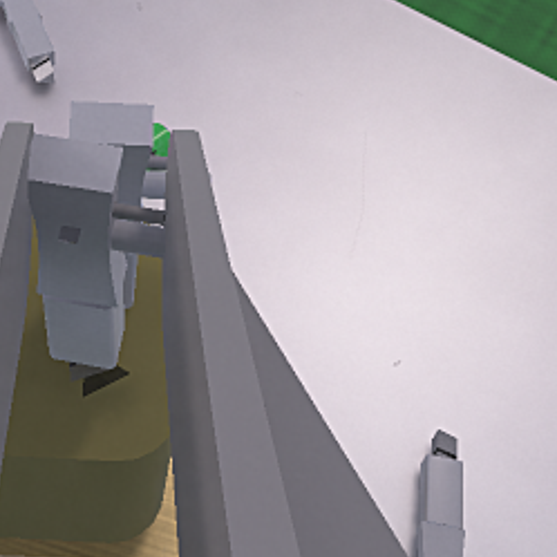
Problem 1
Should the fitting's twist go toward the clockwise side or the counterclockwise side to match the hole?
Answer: counterclockwise
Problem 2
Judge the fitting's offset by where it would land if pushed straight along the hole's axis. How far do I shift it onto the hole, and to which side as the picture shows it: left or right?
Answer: 1.5 mm to the right
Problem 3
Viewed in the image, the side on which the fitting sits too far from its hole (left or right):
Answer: Left
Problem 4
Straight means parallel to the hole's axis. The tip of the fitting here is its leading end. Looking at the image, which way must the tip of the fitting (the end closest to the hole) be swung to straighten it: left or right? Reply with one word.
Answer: left
